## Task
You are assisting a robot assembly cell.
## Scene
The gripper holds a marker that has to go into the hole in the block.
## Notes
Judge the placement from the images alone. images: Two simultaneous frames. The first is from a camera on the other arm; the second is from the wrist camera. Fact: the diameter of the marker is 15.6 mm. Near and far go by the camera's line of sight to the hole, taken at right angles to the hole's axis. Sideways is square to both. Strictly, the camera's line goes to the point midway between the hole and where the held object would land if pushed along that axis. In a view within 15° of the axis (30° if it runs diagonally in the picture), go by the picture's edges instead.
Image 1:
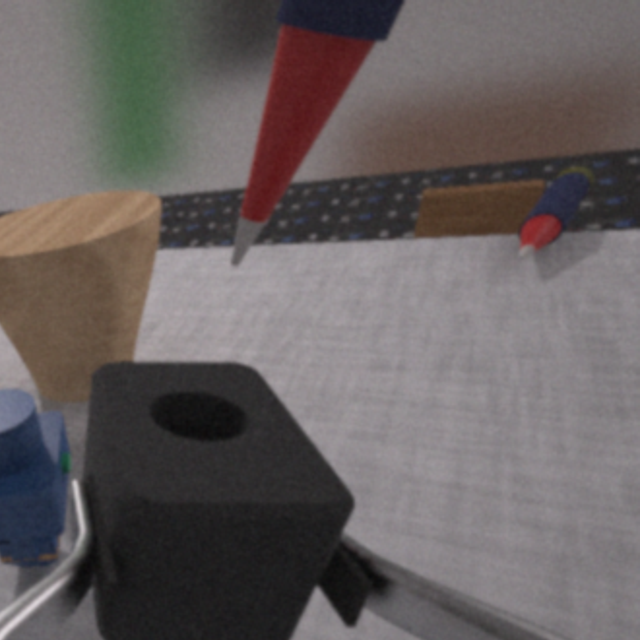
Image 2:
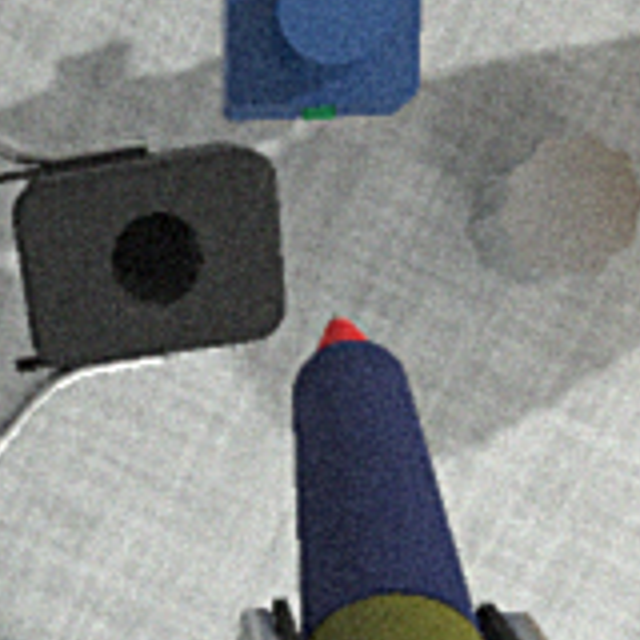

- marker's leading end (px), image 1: [234, 264]
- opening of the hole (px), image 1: [197, 414]
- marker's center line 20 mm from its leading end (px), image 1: [281, 148]
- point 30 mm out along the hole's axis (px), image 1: [241, 224]
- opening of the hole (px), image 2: [157, 260]
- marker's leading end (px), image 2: [337, 314]
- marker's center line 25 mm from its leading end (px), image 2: [345, 367]
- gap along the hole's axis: 17 mm
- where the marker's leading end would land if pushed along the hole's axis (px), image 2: [317, 297]
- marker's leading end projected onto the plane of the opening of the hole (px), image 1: [215, 347]

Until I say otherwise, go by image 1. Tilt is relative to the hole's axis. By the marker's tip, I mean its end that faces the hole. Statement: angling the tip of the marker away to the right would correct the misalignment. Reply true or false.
true

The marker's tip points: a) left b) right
a

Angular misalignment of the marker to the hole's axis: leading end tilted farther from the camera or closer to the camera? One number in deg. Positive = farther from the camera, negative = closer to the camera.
6.5

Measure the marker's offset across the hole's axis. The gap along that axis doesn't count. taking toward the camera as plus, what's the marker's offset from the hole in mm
-29 mm

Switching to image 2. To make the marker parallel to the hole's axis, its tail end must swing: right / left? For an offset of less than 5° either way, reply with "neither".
right

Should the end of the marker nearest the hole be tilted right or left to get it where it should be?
left
